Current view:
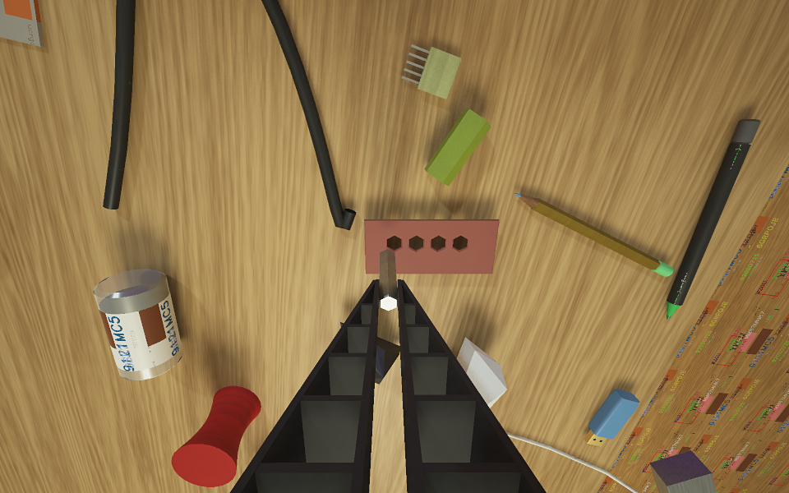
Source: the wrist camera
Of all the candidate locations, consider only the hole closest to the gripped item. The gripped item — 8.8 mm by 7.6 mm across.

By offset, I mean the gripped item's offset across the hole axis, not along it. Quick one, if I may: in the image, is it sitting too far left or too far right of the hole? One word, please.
left
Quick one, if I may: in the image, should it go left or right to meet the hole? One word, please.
right
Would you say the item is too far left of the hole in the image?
Yes
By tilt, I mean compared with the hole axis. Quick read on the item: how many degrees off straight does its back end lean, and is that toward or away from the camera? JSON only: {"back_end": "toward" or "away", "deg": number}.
{"back_end": "away", "deg": 7.4}
